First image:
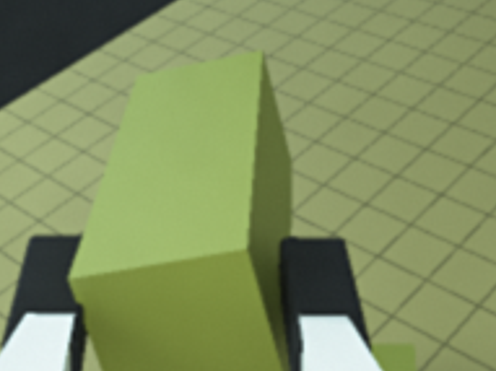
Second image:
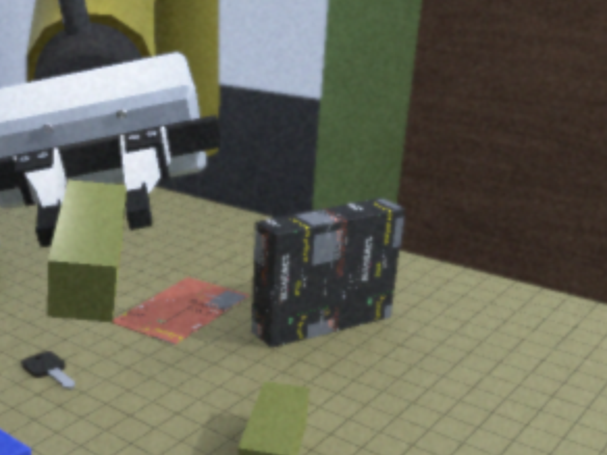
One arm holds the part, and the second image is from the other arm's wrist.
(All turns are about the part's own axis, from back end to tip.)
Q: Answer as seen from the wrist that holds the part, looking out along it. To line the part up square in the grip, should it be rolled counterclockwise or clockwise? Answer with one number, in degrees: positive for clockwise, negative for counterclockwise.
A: 15
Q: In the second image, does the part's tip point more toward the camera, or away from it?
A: Toward
